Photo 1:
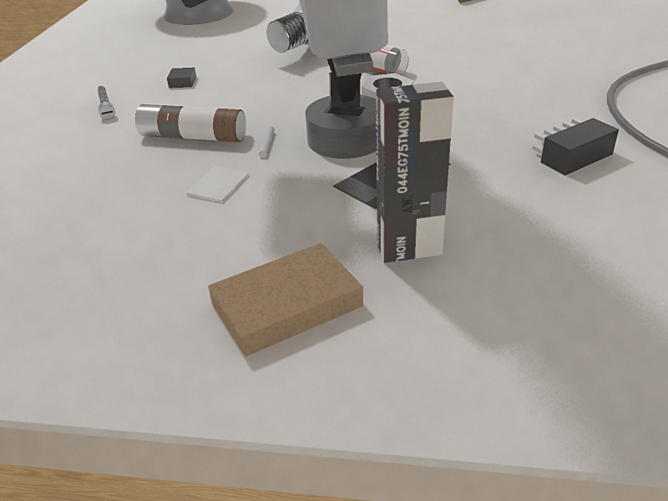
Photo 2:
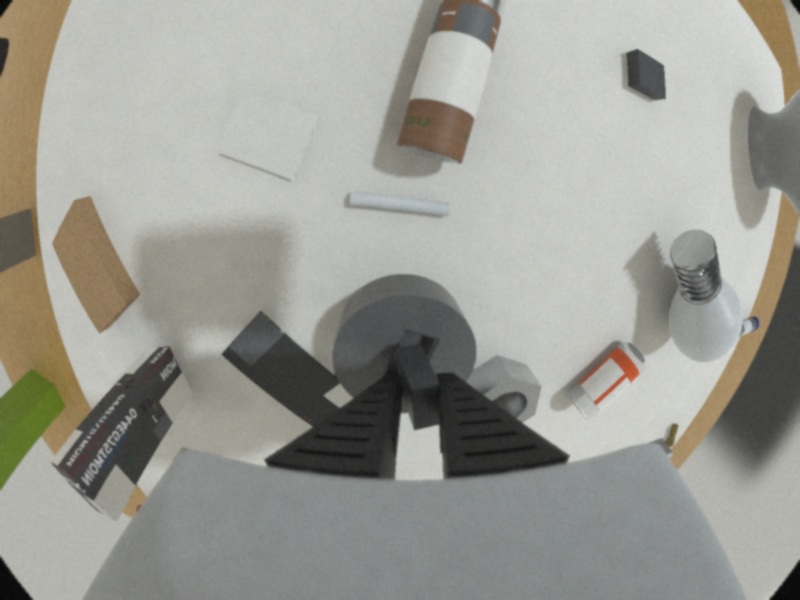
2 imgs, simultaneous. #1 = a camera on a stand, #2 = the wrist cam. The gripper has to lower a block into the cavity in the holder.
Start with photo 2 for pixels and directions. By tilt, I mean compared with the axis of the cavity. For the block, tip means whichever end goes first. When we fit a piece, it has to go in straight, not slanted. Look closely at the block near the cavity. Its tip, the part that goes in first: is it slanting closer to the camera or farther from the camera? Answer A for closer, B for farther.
A

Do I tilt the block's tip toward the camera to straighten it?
No.

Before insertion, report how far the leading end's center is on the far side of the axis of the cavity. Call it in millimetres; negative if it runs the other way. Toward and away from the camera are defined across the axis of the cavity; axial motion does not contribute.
0

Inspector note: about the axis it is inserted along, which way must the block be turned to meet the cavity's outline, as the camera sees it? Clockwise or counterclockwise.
clockwise

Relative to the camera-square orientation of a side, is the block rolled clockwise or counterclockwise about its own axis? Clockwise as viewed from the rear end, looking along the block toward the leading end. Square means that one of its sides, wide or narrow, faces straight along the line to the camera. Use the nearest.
Clockwise

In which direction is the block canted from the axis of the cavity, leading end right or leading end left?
Left
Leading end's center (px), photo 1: (344, 105)
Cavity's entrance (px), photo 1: (344, 109)
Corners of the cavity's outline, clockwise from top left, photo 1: (331, 104), (363, 107), (358, 115), (326, 112)
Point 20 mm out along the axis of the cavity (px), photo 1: (343, 79)
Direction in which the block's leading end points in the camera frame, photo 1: [0.01, 0.87, 0.49]
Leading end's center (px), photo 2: (409, 366)
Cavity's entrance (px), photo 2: (409, 361)
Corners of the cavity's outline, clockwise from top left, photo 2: (404, 332), (435, 340), (412, 387), (384, 380)
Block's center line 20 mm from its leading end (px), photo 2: (425, 408)
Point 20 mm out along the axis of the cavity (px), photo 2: (415, 400)
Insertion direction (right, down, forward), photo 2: [-0.07, -0.37, 0.93]
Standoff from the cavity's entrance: 3 mm
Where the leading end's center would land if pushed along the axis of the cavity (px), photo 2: (408, 361)
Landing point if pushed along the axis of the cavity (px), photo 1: (344, 109)
